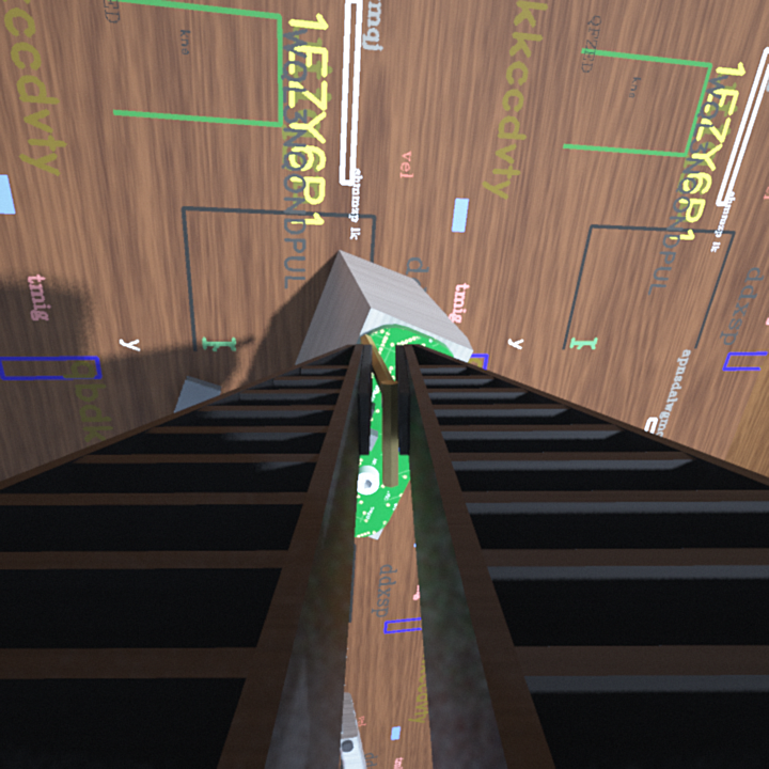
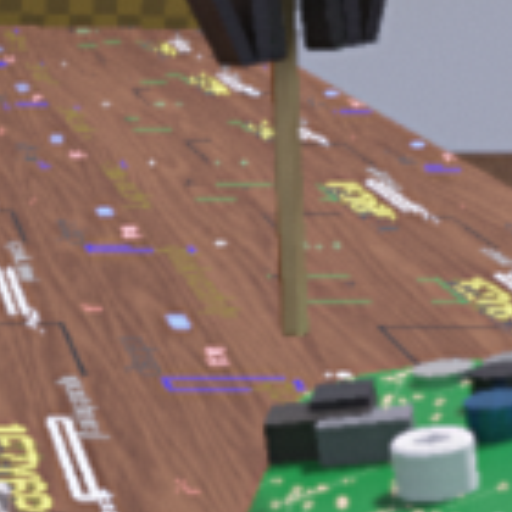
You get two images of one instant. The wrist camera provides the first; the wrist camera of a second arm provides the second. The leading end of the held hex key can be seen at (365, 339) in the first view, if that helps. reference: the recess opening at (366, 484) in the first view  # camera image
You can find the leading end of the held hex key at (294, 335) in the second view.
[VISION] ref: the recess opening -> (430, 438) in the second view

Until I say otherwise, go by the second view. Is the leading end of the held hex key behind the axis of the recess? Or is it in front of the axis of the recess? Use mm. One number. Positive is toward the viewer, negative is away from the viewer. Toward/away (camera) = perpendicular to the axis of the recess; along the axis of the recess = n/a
-43.0
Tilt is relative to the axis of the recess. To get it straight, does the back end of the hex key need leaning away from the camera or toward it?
Toward the camera
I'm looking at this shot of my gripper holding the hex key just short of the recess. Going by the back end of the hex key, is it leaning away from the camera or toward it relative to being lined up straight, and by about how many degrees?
Away from the camera, 8°
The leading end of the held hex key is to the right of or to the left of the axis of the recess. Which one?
left
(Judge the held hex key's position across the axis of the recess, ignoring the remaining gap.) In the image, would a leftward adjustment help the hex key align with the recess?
No
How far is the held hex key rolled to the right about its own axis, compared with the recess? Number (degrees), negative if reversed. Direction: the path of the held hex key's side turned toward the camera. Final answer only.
23
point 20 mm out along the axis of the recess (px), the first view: (362, 524)
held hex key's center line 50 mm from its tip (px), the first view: (389, 390)
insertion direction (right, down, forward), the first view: [0.01, -0.37, 0.93]
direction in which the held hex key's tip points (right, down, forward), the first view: [-0.11, -0.27, 0.96]
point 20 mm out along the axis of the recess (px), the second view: (404, 222)
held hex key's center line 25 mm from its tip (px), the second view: (285, 108)
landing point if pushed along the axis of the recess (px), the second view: (296, 349)
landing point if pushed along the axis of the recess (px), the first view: (365, 338)
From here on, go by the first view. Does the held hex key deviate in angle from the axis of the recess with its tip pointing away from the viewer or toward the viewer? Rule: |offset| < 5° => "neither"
away
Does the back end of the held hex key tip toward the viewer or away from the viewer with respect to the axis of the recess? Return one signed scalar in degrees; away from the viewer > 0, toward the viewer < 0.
-7
